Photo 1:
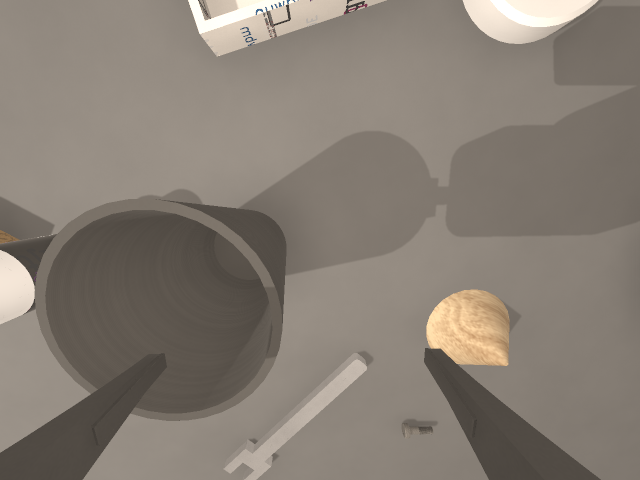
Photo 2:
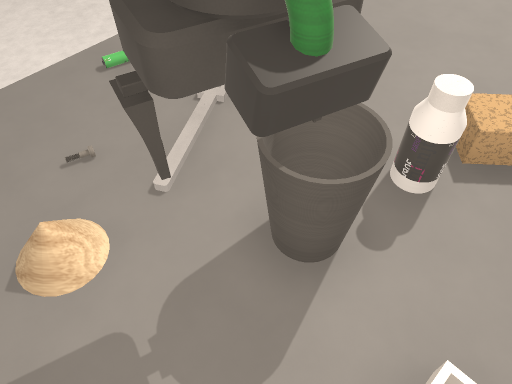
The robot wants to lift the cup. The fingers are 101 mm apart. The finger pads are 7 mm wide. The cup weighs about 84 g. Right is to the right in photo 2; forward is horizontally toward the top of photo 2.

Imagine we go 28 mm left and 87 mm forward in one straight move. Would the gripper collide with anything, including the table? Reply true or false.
true
